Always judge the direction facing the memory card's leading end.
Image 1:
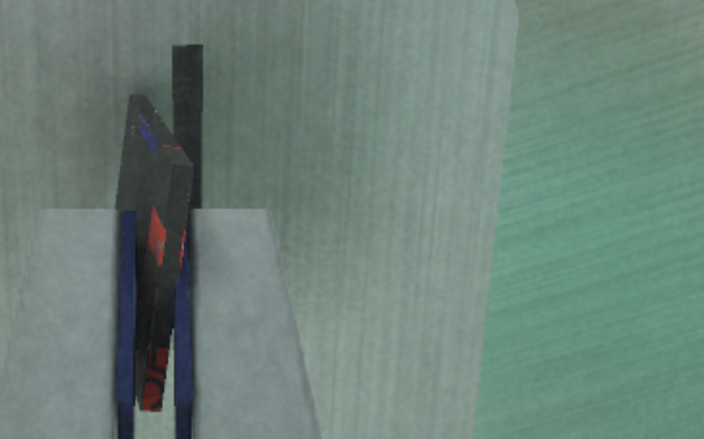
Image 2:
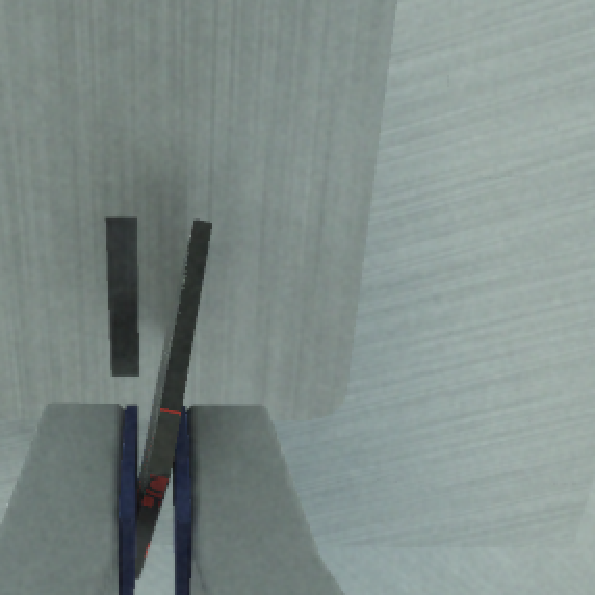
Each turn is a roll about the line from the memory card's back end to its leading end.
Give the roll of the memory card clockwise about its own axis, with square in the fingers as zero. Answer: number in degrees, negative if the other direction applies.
-7
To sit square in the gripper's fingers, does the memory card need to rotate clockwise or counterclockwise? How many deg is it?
clockwise, 7°
